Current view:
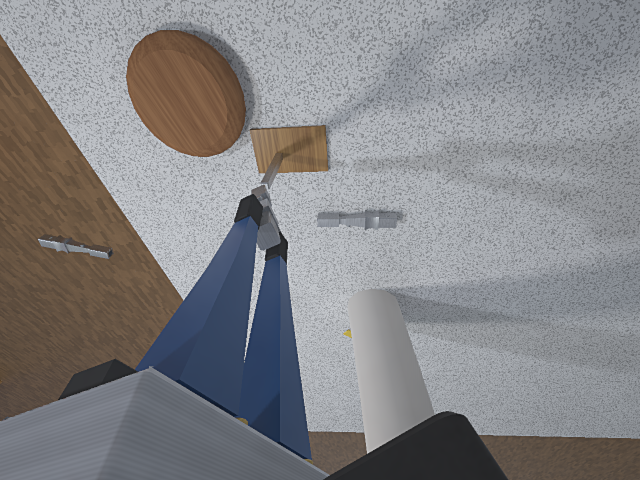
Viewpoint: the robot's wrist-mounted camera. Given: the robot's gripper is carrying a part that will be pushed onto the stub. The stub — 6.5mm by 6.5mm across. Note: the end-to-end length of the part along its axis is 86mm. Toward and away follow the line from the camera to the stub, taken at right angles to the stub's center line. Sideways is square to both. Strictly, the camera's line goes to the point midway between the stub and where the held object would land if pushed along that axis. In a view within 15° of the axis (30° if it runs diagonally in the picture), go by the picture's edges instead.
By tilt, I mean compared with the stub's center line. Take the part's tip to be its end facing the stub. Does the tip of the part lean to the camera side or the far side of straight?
It leans to the far side, by 20°.
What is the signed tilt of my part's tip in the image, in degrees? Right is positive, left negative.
-8°
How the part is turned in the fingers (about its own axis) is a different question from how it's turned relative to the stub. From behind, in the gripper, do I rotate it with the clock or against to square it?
against
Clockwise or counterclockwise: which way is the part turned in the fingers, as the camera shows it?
clockwise
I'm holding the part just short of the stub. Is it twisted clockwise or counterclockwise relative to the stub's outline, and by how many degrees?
Counterclockwise, 15 degrees.
